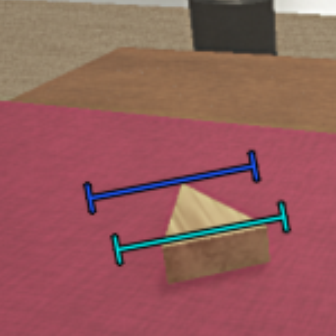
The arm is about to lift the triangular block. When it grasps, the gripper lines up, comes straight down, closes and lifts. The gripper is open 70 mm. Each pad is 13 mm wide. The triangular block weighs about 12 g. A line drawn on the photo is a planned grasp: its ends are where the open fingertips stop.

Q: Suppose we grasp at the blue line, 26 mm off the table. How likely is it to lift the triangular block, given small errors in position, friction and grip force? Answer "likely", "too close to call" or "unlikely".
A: unlikely
